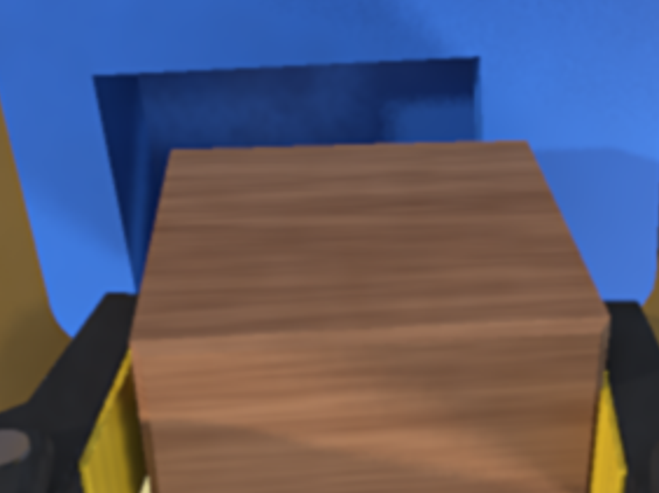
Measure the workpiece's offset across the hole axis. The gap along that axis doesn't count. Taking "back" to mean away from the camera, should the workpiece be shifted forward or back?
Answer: forward

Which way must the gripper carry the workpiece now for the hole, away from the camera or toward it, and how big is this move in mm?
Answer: Toward the camera, 3.2 mm.

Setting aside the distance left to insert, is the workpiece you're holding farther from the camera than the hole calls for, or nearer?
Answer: Farther

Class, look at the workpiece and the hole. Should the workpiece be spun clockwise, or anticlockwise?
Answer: anticlockwise

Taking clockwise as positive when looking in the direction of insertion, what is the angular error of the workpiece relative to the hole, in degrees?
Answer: 3.5°

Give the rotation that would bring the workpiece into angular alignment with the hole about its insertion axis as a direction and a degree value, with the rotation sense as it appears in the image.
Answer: anticlockwise 3.5 deg

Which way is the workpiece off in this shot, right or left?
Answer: It's off to the right.

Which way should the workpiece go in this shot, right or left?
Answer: It should go left.

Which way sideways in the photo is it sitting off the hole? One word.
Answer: right

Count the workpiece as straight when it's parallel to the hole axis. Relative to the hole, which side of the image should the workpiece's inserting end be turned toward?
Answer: Right

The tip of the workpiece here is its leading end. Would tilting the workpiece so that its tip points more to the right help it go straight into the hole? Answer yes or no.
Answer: yes

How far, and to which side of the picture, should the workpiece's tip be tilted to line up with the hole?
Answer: 4.9° to the right
